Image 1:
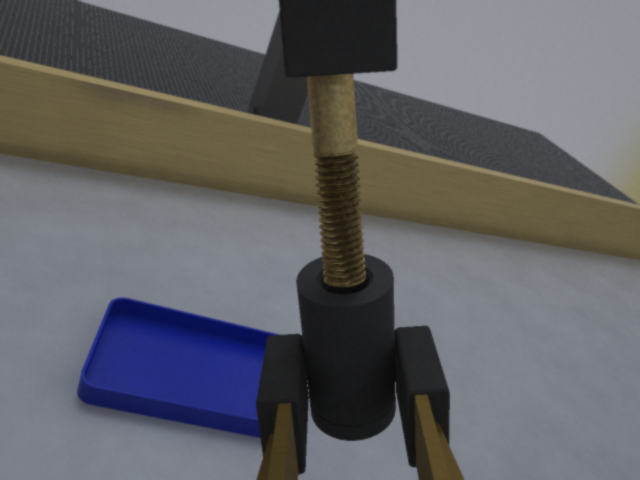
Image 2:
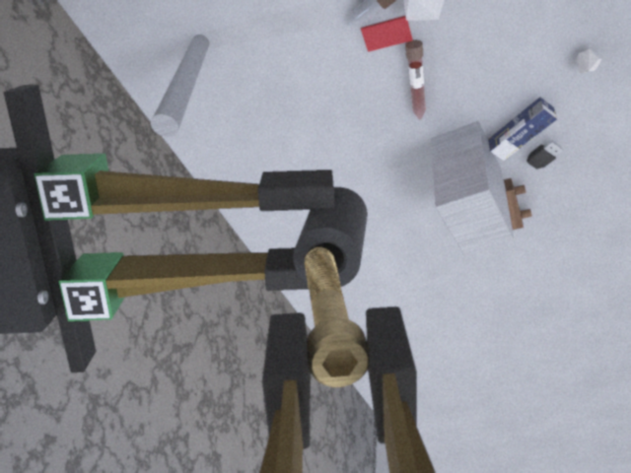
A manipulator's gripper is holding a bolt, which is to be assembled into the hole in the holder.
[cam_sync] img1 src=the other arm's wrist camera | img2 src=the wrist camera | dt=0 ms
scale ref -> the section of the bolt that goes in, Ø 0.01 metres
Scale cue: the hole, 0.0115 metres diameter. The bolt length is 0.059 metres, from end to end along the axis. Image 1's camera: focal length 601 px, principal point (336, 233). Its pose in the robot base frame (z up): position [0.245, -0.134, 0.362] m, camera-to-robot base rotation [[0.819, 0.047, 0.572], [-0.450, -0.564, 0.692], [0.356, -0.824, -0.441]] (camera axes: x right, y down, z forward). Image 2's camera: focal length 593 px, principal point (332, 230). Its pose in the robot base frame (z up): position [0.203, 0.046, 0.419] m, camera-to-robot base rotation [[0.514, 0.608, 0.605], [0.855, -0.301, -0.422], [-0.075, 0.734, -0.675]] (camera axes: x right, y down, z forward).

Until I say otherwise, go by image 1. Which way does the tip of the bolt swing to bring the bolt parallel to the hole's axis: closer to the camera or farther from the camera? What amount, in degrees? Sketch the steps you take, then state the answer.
If it were straight, the bolt would be seen about 56° from end-on
It's seen about 68° from end-on
Its tail end leans 68 - 56 = 12° farther from the camera, so its tip points closer to the camera
Answer: Farther, 12 degrees

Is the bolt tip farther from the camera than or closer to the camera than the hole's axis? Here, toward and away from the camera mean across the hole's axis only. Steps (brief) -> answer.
Image 1: tip at (344, 279), hole at (344, 277)
Image 2: tip at (319, 260), hole at (326, 259)
Let g be the gap along the axis, d the offset away from image 1's camera, and s the offset to the right in image 1
s ≈ 0.0 mm
In image 1 it looks -0.5 mm out along the axis: 0.83 g + 0.56 d = -0.5
In image 2 it looks -2.4 mm across the axis (right is positive): 0.96 d + 0.26 s = -2.4
Solving: g = 1.1 mm, d = -2.5 mm
Answer: Closer
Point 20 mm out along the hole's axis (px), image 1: (339, 201)
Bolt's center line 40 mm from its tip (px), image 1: (332, 103)
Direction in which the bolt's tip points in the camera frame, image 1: [0.07, 0.95, 0.30]
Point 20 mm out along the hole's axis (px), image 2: (319, 287)
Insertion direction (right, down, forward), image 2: [0.11, -0.39, 0.91]
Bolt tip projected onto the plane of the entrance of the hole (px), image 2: (319, 259)
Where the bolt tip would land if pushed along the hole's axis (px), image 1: (345, 283)
